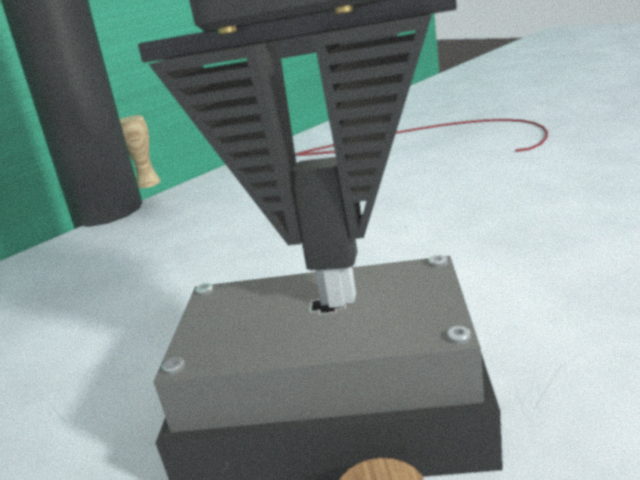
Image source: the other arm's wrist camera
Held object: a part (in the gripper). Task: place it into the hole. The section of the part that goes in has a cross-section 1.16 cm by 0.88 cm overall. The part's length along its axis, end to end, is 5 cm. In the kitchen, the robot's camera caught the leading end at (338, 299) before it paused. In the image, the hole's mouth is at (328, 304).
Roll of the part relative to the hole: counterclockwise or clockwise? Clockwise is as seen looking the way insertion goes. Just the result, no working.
Clockwise
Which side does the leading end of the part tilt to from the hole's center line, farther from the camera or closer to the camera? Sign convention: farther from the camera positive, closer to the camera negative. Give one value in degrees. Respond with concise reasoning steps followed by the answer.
Leading end at (338, 299)
30 mm back along its center line: (326, 220)
If it were straight, that would be at (325, 223)
The difference has a component of 2.7 px farther from the camera
At about 1.22 px/mm, that's 2.7 / 1.22 = 2.2 mm
Its back end leans asin(2.2 / 30) = 4° that way, so its leading end points closer to the camera
So: -4
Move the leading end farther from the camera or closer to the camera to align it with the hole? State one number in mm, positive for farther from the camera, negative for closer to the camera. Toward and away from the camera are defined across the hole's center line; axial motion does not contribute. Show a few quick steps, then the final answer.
Leading end at (338, 299), hole at (328, 304)
Gap along the axis ≈ 0.4 mm
Pushed straight in, it lands at (338, 300)
Its miss has a component of 1.6 px farther from the camera
Scale that way ≈ 1.49 px/mm
Offset = 1.6 / 1.49 = 1.1 mm
So: -1.1
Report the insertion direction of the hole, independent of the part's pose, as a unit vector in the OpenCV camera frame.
[0.16, 0.89, 0.43]
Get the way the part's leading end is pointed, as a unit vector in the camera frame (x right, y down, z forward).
[0.15, 0.92, 0.37]
